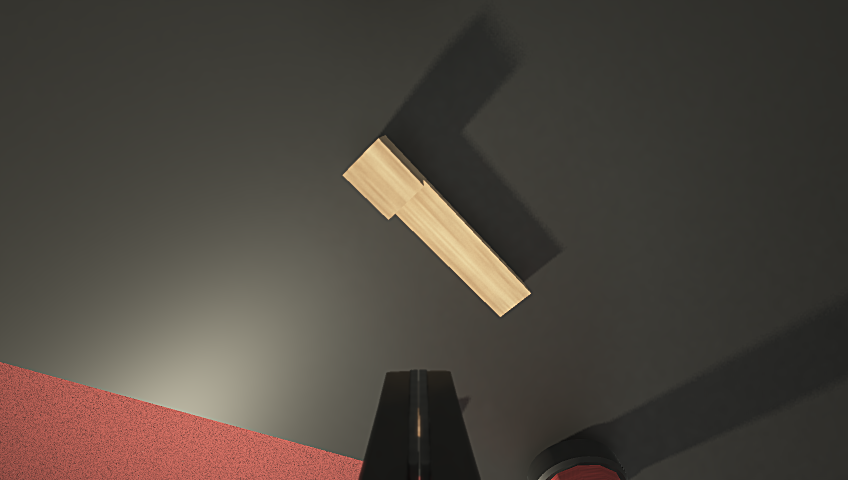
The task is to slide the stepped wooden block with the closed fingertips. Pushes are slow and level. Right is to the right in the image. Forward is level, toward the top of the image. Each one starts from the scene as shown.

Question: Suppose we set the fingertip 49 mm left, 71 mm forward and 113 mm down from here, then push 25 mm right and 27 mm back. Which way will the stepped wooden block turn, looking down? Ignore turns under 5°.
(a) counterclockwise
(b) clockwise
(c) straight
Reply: c

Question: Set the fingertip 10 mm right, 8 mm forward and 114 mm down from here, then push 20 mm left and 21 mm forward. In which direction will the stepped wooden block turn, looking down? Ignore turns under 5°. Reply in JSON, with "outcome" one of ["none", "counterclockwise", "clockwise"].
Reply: {"outcome": "none"}

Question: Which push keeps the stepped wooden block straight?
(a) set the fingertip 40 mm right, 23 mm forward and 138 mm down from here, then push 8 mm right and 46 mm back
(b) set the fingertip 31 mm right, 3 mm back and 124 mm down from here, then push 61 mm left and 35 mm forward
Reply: (b)

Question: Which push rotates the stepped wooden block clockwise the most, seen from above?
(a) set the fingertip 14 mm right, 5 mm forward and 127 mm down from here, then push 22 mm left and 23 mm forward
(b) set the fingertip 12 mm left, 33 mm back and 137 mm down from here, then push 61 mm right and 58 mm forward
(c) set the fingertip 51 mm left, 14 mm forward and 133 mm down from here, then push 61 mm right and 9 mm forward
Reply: (c)
